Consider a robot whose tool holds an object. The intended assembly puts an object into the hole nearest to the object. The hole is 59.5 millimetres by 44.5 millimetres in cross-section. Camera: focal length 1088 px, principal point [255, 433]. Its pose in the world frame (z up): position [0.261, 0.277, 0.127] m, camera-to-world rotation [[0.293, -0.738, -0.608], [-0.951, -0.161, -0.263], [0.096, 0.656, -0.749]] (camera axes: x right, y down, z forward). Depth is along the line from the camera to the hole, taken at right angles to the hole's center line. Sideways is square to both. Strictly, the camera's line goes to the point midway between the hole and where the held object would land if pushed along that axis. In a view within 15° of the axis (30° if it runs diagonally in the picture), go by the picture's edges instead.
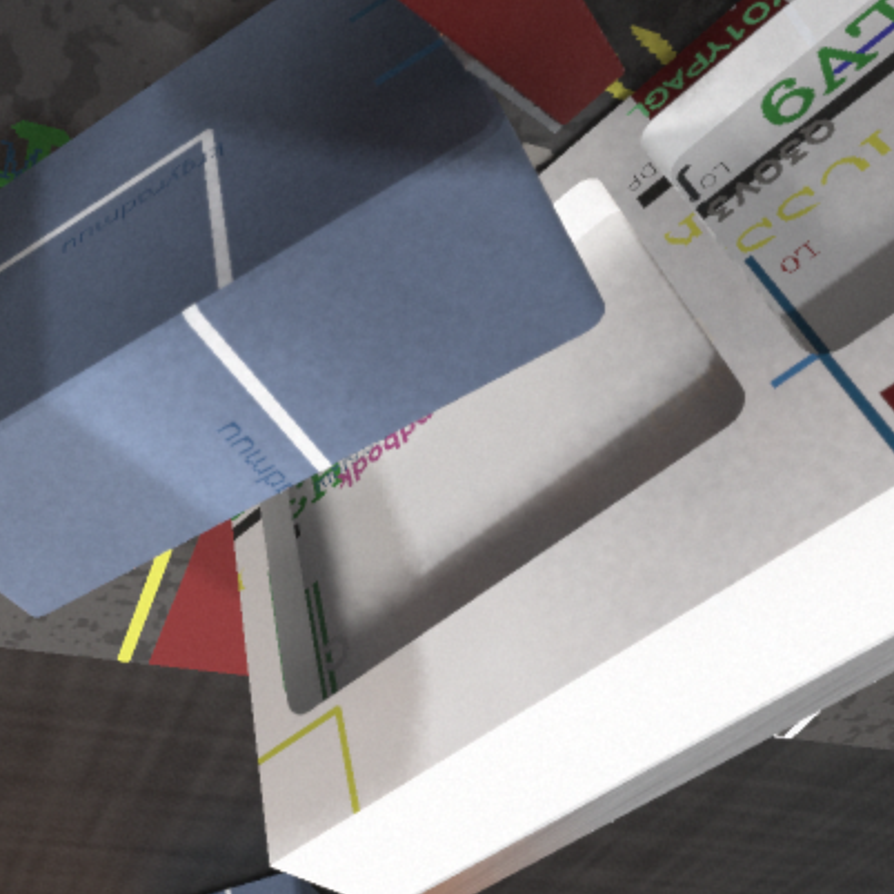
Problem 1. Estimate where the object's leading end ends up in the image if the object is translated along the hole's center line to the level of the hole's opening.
[453, 470]
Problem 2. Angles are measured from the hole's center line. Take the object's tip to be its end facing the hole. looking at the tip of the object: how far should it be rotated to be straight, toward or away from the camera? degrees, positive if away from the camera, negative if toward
-6°
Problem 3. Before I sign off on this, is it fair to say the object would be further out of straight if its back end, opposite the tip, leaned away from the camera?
No
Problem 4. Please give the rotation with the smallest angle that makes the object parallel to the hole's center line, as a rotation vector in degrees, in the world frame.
[0, 0, 14]
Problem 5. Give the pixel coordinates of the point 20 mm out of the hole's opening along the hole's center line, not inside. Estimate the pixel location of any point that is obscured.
[327, 351]
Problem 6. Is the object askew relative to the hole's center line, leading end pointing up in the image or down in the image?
Down
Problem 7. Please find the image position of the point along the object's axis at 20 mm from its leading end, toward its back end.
[149, 192]
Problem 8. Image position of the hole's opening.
[446, 438]
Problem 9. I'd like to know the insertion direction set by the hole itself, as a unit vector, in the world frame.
[-0.44, -0.90, 0.00]
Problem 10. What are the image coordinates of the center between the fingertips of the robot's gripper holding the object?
[244, 258]
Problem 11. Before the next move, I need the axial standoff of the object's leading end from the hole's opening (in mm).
29.0 mm
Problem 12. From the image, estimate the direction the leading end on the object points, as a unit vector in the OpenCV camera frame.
[0.54, 0.60, 0.59]
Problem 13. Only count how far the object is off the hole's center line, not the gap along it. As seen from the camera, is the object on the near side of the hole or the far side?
near
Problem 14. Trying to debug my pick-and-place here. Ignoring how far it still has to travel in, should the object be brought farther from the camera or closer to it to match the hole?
Farther
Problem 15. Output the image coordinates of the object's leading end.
[269, 338]
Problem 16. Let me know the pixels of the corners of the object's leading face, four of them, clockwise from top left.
[55, 349], [476, 90], [607, 321], [34, 620]
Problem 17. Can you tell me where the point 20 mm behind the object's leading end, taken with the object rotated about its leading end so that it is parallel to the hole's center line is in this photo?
[110, 224]
